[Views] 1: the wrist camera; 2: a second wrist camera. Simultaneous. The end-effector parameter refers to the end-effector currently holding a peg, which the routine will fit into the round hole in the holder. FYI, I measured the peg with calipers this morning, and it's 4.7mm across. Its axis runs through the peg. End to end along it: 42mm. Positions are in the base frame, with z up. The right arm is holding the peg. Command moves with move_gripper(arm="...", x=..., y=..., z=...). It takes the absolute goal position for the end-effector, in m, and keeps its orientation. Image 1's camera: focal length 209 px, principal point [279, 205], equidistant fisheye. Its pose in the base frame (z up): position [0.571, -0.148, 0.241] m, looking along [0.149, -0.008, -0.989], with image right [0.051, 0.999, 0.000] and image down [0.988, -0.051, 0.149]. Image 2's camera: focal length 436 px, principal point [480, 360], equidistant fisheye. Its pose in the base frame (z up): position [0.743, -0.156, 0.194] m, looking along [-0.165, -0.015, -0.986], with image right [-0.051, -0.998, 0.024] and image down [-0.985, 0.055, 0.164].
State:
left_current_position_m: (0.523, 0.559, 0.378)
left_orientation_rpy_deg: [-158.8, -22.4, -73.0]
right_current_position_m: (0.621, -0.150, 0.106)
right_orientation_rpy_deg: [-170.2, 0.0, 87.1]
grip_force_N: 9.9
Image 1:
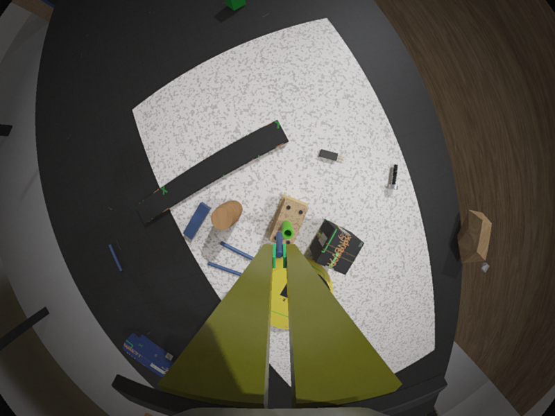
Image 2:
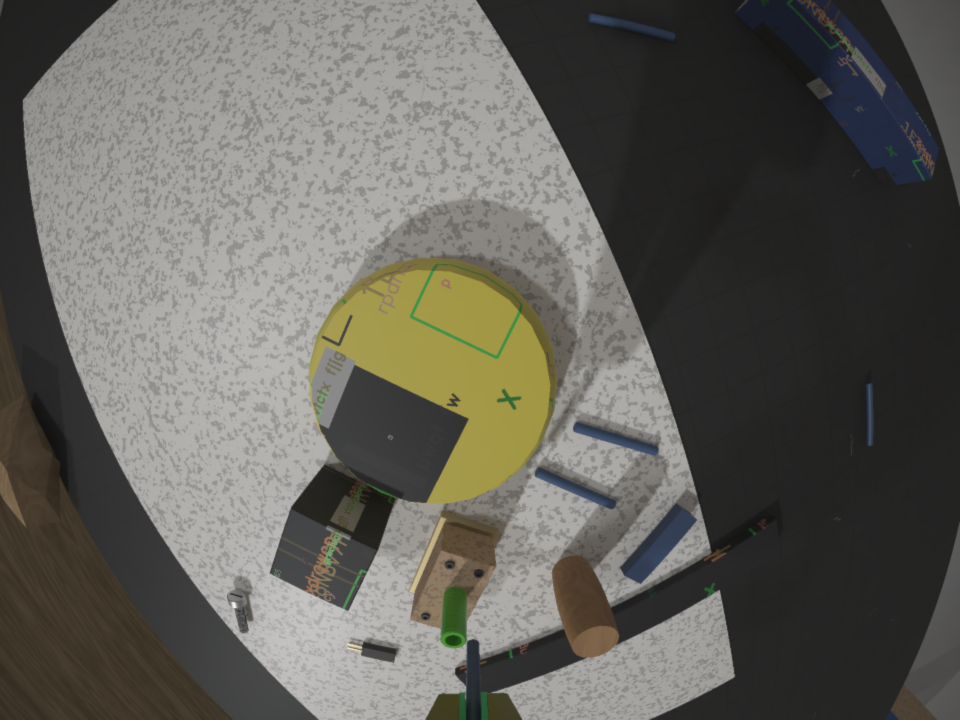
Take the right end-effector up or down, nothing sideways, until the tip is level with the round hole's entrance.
move_gripper(arm="right", x=0.621, y=-0.150, z=0.105)
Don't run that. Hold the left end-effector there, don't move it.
move_gripper(arm="left", x=0.523, y=0.559, z=0.378)
